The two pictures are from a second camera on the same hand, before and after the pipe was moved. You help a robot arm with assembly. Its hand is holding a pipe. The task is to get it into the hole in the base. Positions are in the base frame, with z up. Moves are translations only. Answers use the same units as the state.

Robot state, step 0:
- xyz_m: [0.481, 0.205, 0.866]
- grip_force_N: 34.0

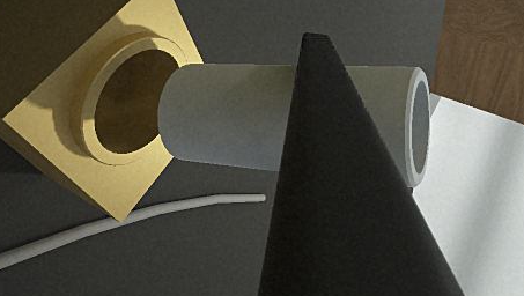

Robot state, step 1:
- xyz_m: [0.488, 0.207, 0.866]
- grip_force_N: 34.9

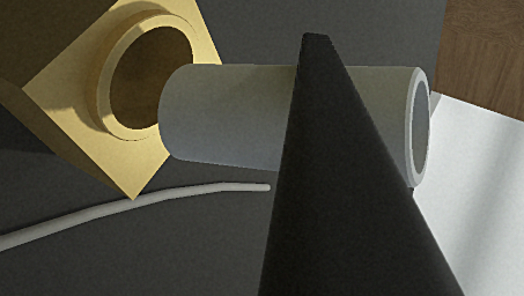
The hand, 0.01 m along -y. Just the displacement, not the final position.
[0.000, -0.010, 0.000]
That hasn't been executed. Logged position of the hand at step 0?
[0.481, 0.205, 0.866]
